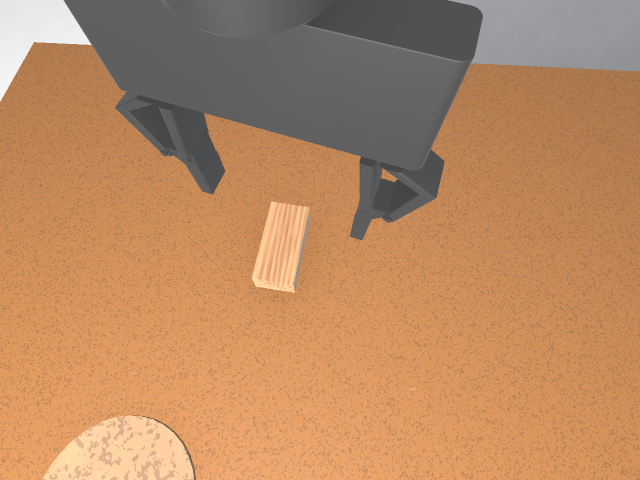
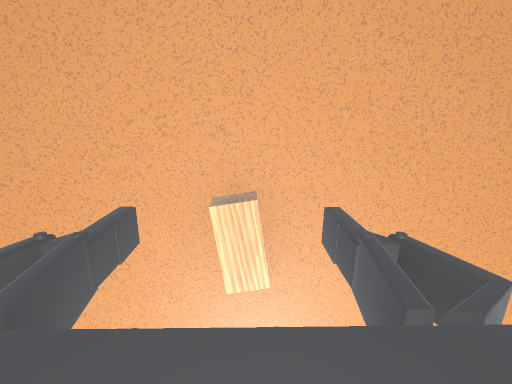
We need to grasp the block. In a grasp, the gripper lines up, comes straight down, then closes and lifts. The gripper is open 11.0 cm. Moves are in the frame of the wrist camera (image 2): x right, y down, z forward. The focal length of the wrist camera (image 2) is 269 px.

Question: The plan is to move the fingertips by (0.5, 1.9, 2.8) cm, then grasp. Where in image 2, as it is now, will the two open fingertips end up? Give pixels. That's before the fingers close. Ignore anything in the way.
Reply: (162, 246) and (320, 246)

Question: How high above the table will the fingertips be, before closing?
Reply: 1.6 cm

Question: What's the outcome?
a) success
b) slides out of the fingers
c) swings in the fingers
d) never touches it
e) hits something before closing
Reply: a

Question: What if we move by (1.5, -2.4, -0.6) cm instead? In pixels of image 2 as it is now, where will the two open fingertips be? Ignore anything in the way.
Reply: (160, 184) and (351, 185)
